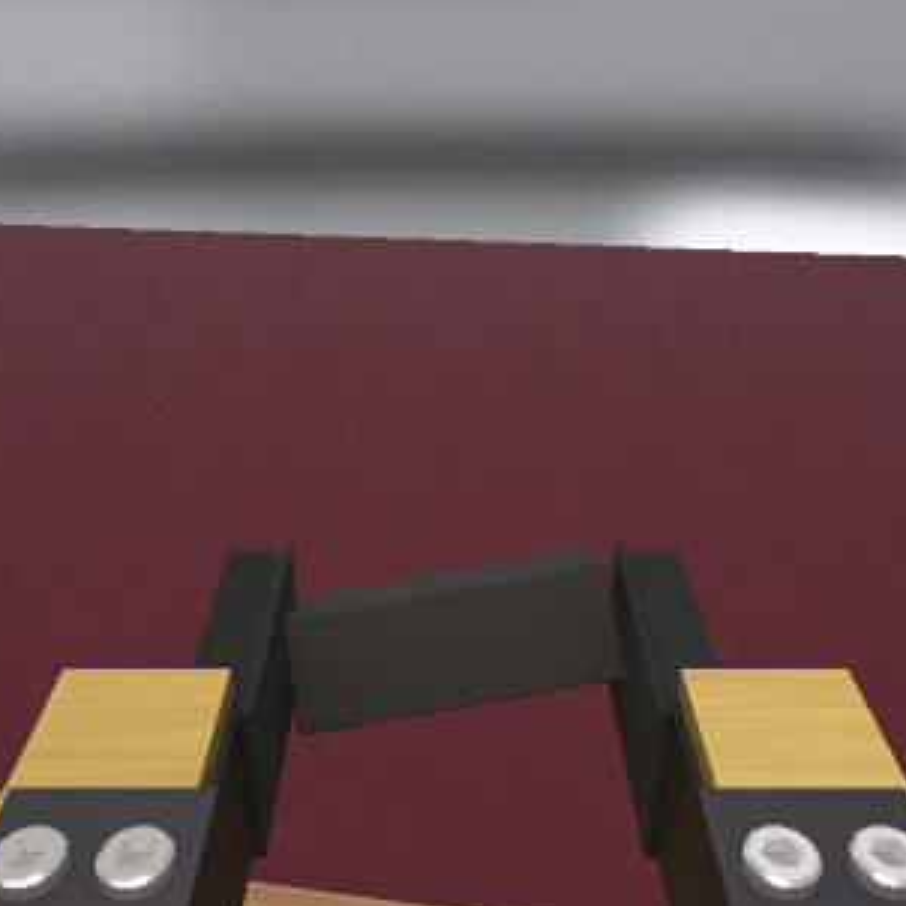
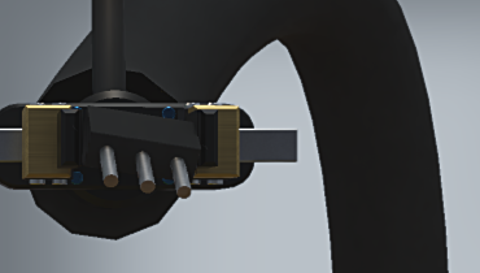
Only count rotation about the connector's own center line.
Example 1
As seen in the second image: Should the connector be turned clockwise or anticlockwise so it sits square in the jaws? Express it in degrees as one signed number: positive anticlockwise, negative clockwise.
10

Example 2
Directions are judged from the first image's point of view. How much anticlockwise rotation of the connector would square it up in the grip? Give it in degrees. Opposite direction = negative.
-10

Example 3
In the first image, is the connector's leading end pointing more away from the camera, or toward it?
away

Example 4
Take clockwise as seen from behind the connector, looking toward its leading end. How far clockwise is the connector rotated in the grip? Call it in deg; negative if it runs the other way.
-10
